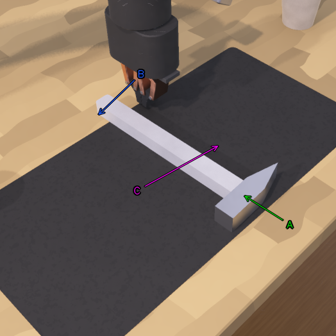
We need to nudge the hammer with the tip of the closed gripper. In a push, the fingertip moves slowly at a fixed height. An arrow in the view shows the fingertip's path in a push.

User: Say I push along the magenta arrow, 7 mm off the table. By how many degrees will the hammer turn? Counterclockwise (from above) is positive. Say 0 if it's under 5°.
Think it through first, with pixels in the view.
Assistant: The push goes from (144, 186) to (217, 146).
In the view, it goes mostly right.
The center of mass is at (234, 190).
The push's line passes above the center of mass.
Pushing right, above the center of mass, turns it clockwise.
Answer: -45
